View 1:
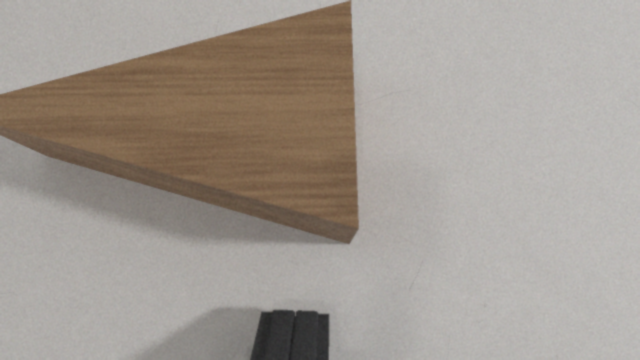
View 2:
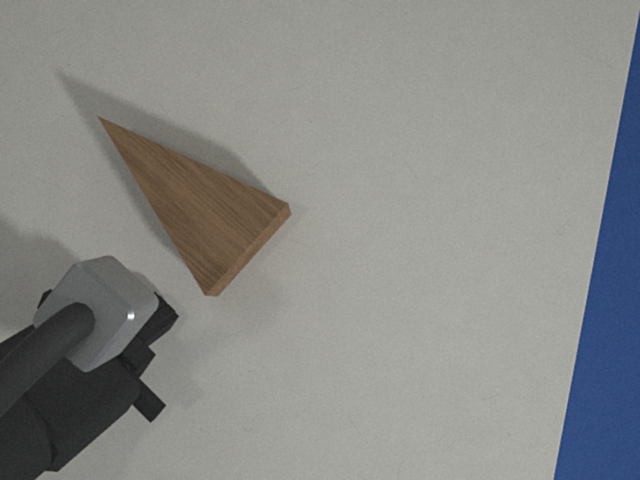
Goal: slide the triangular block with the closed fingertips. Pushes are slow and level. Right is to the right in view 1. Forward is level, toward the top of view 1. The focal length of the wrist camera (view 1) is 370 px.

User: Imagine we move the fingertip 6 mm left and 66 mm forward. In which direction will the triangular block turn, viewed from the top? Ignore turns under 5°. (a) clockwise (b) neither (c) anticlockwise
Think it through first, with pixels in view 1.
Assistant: The push goes from (295, 331) to (284, 150).
In view 1, it goes mostly up.
The center of mass is at (233, 133). Projected to the push's height, it's at (241, 146).
The push's line passes right of the center of mass.
Pushing up, right of the center of mass, turns it counterclockwise.
Answer: c

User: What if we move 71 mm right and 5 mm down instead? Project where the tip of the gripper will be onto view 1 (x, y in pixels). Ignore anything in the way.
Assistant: (499, 329)
